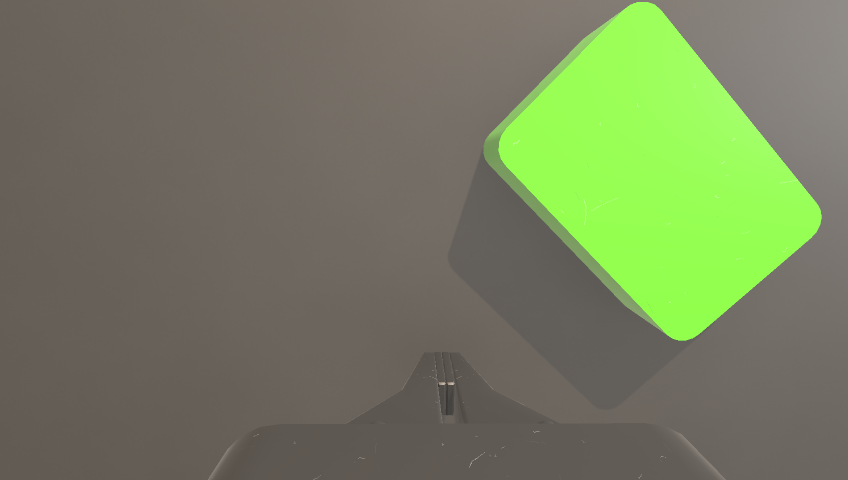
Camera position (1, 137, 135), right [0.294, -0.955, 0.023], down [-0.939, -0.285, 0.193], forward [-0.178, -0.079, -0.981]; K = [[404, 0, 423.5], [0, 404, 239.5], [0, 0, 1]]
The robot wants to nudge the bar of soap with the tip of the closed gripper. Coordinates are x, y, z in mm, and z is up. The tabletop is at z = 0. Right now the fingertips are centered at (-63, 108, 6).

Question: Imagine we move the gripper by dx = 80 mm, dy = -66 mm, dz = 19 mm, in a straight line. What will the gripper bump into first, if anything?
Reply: The bar of soap

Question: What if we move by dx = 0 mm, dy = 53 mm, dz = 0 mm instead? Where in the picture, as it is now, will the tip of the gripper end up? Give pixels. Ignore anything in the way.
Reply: (289, 324)

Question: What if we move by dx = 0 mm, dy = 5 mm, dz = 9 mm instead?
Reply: (427, 375)

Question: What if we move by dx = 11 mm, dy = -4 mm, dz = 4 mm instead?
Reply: (463, 345)
